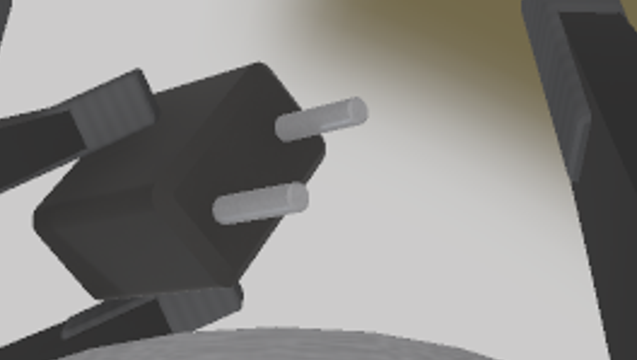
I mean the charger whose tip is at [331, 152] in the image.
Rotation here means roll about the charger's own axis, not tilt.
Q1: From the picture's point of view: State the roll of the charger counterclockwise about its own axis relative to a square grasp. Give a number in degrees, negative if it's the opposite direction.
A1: 17
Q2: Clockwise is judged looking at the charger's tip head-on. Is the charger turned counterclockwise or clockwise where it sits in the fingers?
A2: counterclockwise
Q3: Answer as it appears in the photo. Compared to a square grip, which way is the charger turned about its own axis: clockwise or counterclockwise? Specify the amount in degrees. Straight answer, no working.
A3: counterclockwise, 17°
